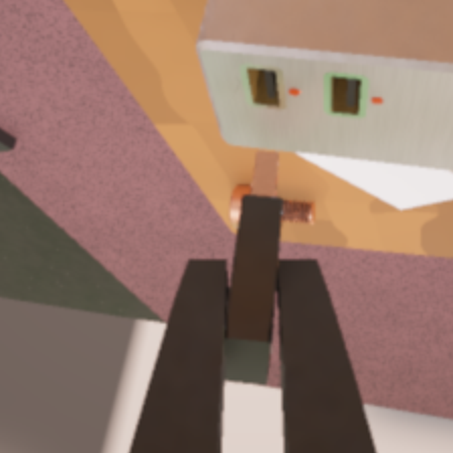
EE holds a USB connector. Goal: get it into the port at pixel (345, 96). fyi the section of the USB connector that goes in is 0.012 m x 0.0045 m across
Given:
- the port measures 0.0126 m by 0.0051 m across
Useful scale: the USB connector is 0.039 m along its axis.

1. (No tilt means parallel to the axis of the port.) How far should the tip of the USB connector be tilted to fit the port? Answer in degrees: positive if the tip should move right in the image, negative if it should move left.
+3.9°

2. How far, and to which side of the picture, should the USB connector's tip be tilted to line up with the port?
3.9° to the right

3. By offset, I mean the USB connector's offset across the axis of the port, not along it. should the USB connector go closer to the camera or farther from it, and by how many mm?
closer to the camera, 24 mm

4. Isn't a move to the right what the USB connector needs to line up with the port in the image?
Yes

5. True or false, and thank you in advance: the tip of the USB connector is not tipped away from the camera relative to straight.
False

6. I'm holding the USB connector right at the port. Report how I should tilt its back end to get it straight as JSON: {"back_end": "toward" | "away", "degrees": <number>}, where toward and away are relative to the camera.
{"back_end": "away", "degrees": 17.3}

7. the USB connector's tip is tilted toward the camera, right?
no
